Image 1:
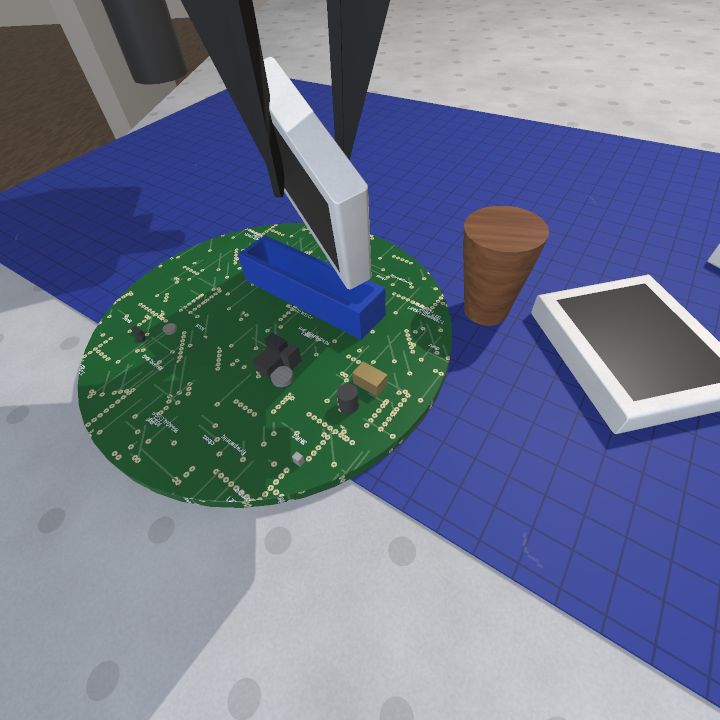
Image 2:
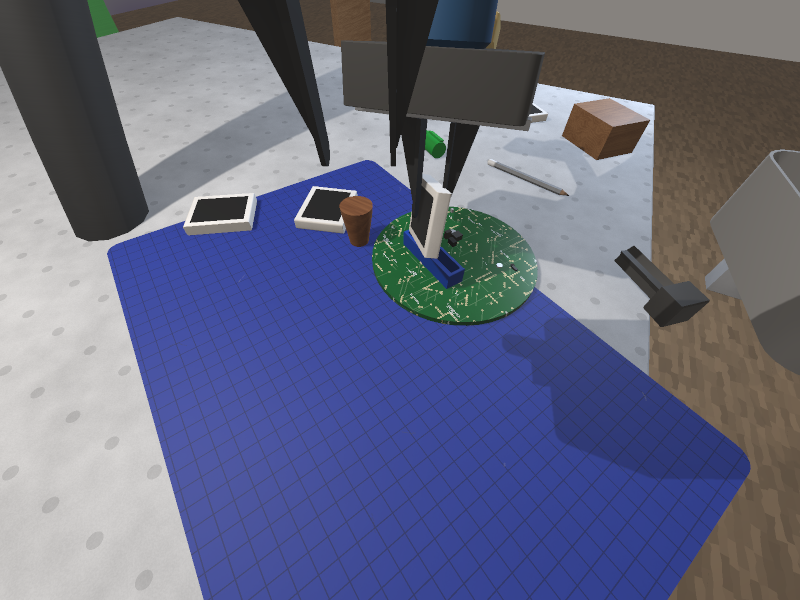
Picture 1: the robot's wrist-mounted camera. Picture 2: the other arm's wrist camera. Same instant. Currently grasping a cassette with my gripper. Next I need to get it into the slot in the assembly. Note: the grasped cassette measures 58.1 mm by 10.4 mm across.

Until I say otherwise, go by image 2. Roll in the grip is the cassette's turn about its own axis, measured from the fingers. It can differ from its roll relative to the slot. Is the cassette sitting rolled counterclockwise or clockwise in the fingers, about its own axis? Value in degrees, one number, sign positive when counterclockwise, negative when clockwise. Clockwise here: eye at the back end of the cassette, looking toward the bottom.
+30

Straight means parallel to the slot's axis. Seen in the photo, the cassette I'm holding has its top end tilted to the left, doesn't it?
No

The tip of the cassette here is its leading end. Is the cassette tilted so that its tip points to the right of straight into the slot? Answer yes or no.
no

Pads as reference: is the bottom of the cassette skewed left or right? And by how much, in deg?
left, 3°

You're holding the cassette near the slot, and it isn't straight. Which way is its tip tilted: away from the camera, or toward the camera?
toward

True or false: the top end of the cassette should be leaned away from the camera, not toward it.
False

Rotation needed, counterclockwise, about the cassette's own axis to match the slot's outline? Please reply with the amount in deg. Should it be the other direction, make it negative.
+24

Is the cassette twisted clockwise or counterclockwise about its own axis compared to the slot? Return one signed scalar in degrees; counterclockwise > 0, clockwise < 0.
-24

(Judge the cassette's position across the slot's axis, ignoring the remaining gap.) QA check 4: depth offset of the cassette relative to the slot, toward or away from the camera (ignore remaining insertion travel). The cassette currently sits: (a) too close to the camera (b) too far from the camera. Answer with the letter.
a

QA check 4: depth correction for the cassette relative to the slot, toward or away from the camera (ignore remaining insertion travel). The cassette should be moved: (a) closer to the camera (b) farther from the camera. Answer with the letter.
b
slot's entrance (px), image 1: (307, 269)
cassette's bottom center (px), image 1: (323, 227)
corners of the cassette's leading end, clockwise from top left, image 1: (277, 181), (300, 170), (373, 277), (348, 291)
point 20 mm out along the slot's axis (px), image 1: (298, 224)
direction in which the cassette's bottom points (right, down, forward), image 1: [0.05, 0.32, 0.95]
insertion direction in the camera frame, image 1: [0.06, 0.64, 0.77]
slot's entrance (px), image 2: (432, 249)
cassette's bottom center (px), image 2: (422, 243)
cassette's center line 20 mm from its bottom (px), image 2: (426, 218)
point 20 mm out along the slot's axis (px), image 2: (435, 230)
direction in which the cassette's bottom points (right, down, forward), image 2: [-0.14, 0.85, 0.50]
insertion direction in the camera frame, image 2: [-0.02, 0.63, 0.77]
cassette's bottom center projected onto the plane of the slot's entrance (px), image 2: (421, 254)
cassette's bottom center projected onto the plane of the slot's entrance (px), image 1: (326, 253)

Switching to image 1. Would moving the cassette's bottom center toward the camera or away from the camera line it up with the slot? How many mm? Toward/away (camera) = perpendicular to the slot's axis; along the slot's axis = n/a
toward, 8.2 mm

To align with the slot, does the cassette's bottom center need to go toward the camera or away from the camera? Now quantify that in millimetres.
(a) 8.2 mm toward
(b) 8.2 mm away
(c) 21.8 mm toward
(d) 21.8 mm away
a

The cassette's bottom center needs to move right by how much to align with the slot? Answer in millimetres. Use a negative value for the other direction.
-8.8
